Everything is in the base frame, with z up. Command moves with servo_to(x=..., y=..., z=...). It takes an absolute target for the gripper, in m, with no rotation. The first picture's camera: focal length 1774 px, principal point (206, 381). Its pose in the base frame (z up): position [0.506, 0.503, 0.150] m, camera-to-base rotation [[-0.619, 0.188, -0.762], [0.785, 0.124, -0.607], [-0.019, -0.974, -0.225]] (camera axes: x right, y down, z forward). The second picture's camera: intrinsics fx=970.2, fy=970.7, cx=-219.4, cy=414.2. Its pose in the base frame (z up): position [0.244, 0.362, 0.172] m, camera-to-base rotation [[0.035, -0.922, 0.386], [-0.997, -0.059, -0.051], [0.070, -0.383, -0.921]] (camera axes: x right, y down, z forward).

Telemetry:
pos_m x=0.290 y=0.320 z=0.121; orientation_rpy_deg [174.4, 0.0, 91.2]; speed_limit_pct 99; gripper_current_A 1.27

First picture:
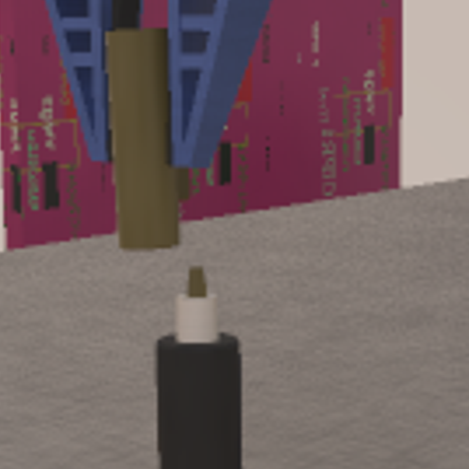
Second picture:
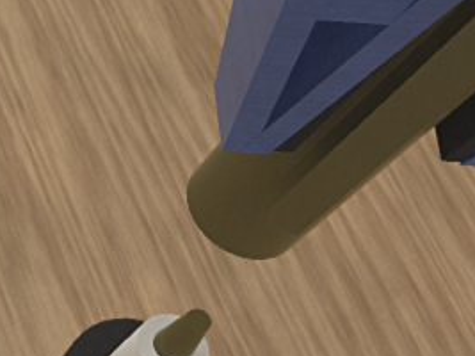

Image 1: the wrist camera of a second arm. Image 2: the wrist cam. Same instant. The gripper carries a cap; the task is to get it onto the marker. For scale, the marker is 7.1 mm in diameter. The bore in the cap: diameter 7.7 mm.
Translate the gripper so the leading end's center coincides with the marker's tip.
servo_to(x=0.282, y=0.323, z=0.117)
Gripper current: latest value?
1.27 A
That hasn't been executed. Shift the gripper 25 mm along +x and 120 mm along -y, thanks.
servo_to(x=0.315, y=0.200, z=0.121)
